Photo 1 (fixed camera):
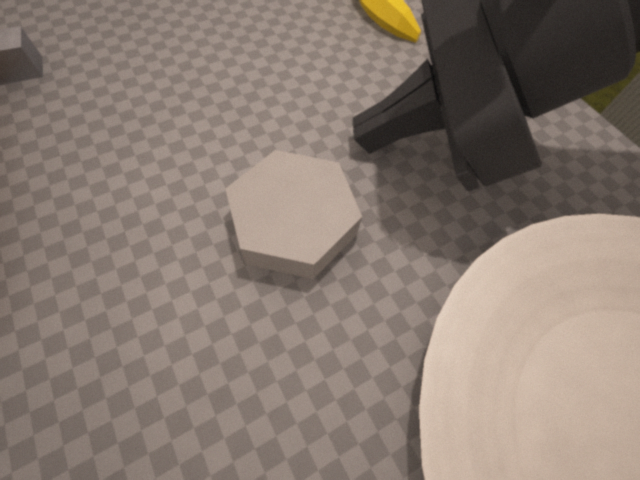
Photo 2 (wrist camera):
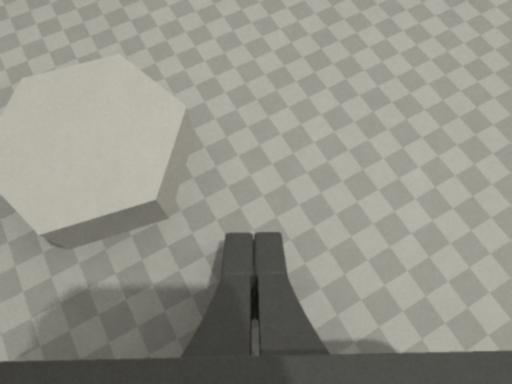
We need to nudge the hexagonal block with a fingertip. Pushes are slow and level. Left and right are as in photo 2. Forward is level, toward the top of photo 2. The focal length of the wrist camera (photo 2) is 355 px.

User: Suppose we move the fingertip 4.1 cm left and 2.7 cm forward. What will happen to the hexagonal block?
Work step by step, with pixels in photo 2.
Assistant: The push goes from [253, 254] to [145, 182].
In photo 2, it goes mostly left.
The center of mass is at [95, 148]. Projected to the push's height, it's at [98, 151].
The push's line passes through the center of mass.
Pushing left, through the center of mass, slides it with almost no turn.
Answer: It slides along with almost no turn.

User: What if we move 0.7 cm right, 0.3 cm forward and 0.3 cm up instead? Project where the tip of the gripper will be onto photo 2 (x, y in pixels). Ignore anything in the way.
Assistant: [272, 243]

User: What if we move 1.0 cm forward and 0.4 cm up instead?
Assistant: [253, 222]

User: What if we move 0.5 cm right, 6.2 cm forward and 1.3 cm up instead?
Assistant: [267, 87]

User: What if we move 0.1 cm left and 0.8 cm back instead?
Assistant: [249, 279]

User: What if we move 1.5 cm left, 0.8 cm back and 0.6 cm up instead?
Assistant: [209, 273]
